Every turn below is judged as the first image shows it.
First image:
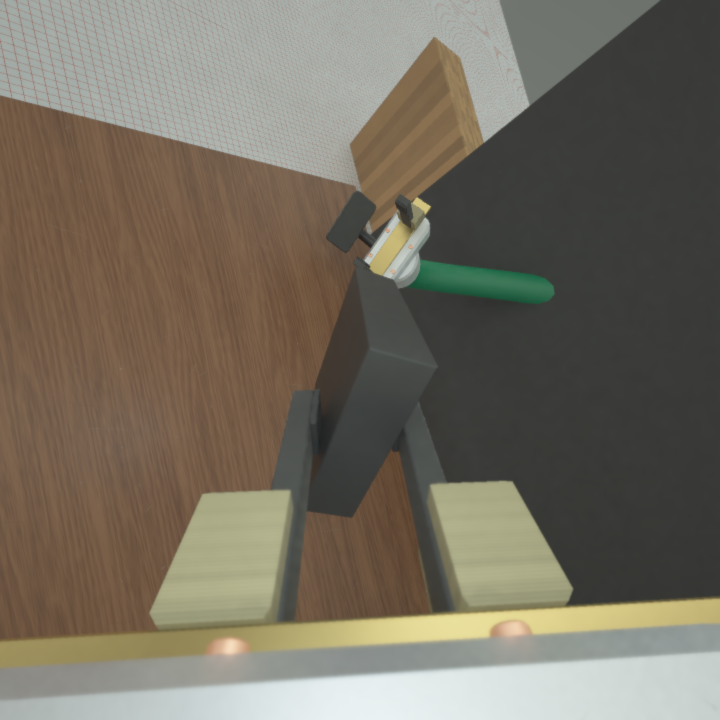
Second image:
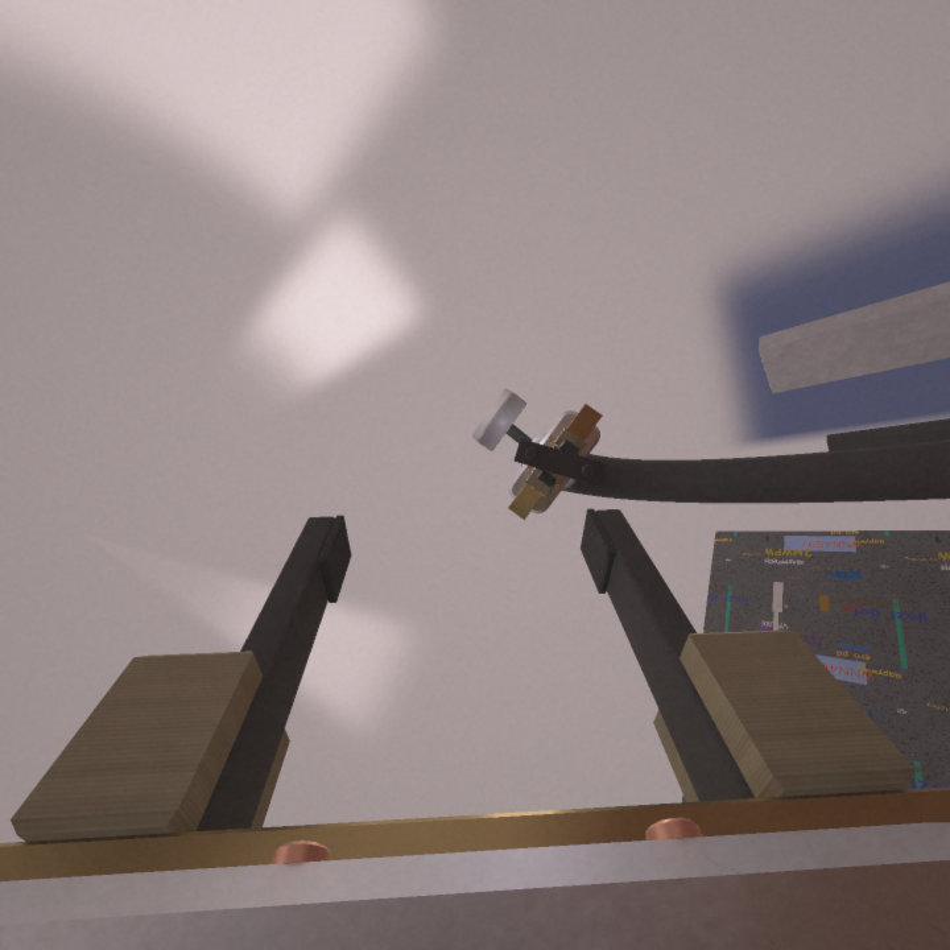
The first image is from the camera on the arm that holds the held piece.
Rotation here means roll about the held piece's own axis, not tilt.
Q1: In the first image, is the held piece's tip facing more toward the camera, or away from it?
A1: Away
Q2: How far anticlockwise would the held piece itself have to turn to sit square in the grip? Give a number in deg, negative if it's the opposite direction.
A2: 19
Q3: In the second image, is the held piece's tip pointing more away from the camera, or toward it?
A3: Toward
